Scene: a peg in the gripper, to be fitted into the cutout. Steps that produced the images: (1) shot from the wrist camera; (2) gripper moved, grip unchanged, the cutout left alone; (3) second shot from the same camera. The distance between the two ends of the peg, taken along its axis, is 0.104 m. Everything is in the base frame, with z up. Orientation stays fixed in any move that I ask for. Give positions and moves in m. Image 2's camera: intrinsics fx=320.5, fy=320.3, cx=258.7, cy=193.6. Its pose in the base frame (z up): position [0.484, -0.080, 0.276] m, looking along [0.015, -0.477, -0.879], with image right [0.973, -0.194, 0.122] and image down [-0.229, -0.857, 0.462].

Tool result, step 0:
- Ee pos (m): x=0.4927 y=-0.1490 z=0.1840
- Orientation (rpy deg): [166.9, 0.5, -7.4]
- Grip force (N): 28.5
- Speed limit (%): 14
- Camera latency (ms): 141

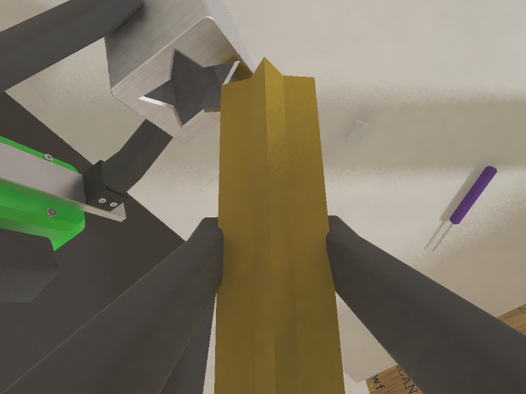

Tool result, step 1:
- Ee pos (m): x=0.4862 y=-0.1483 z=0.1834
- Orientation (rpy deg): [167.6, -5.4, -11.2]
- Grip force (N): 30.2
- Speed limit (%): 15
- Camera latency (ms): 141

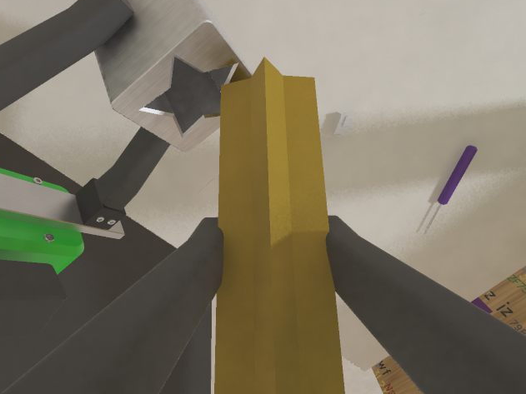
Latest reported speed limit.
15%

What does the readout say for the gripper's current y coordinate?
-0.1483

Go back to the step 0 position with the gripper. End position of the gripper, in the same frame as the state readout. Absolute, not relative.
x=0.4927 y=-0.1490 z=0.1840
